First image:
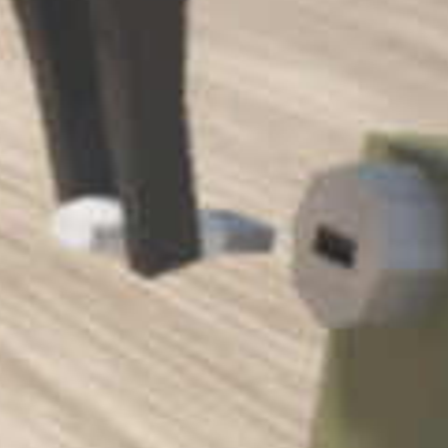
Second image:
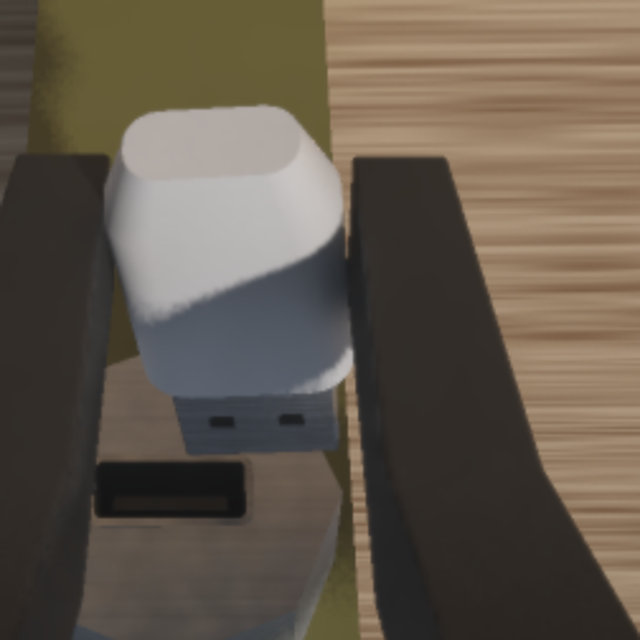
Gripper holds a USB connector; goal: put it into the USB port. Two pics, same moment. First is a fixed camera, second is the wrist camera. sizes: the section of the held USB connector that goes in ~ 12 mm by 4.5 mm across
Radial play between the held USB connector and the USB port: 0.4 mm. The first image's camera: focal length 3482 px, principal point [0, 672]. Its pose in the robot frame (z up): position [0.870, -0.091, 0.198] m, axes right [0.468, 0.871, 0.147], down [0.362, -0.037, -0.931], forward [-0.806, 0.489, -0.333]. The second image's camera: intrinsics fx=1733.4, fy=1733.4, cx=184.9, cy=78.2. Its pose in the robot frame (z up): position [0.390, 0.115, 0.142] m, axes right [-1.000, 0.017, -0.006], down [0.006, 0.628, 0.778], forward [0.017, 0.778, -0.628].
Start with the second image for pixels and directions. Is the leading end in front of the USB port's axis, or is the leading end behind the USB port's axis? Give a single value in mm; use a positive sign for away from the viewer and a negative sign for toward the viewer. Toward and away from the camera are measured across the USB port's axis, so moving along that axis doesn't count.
-0.4
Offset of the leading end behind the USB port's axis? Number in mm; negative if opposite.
-0.4
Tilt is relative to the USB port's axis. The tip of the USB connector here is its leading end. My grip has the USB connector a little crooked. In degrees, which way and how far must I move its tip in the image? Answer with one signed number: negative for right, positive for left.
6°
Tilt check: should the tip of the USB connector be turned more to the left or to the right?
left
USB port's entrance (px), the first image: [335, 247]
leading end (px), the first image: [254, 232]
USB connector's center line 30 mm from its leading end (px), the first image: [113, 230]
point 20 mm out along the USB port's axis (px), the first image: [236, 244]
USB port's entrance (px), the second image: [170, 489]
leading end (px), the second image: [262, 428]
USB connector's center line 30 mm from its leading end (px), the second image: [224, 219]
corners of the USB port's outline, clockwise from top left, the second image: [95, 461], [245, 460], [246, 518], [93, 518]
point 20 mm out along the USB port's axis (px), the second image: [163, 372]
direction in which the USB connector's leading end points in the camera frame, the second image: [0.12, 0.61, 0.78]
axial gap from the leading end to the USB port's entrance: 11.6 mm
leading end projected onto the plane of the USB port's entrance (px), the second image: [260, 493]
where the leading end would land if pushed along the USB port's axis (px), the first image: [311, 233]
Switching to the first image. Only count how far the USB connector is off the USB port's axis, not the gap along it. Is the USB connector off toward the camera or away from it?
away
